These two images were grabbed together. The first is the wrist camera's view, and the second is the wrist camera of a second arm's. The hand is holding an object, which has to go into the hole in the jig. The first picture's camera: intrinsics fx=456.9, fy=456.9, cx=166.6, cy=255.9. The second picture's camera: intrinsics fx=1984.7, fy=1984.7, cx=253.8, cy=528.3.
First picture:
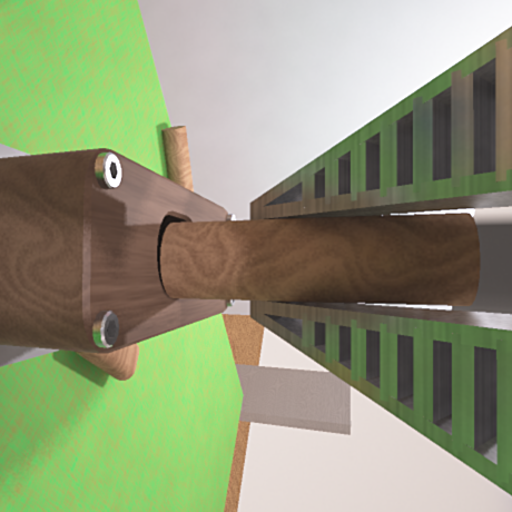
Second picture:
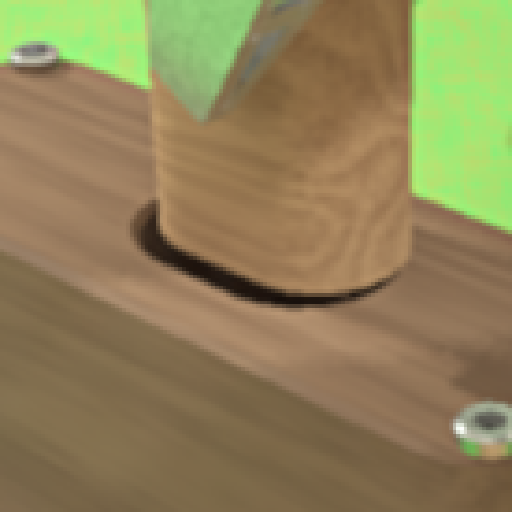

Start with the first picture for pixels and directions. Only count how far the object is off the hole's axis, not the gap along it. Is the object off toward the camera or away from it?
toward
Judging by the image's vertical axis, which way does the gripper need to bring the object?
Up
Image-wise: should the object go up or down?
Up
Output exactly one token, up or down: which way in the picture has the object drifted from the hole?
down
